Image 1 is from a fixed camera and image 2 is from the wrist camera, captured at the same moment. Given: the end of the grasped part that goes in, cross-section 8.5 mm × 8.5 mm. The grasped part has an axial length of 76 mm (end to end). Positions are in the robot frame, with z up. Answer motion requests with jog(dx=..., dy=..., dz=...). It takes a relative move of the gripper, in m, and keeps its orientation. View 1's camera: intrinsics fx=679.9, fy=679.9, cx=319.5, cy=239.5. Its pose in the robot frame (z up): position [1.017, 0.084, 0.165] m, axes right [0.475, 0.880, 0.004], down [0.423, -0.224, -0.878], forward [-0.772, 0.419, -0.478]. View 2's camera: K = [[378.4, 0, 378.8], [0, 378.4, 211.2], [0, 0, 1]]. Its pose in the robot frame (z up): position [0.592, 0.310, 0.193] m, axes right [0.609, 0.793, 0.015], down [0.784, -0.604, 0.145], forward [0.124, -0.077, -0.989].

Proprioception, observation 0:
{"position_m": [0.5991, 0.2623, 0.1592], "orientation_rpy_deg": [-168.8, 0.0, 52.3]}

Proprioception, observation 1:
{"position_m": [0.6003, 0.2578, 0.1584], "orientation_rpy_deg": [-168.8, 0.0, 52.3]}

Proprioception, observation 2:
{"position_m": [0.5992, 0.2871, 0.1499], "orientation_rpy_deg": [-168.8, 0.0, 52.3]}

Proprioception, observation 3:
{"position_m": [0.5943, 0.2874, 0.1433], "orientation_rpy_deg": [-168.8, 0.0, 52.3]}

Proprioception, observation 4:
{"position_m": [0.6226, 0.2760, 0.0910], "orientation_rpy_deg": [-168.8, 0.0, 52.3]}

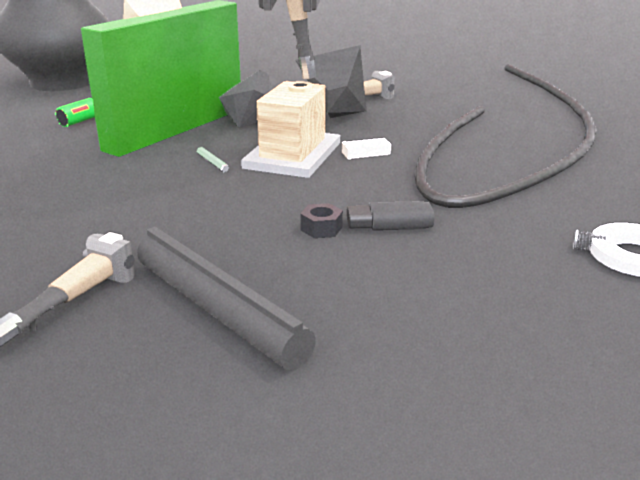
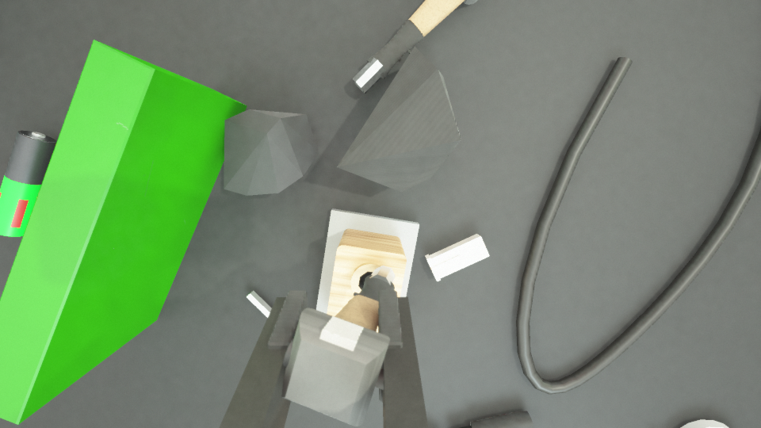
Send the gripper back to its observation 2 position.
jog(dx=-0.0234, dy=0.0111, dz=0.0589)
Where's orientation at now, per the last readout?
[-168.8, 0.0, 52.3]
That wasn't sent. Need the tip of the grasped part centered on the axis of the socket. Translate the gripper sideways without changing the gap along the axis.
jog(dx=0.0000, dy=-0.0069, dz=0.0000)
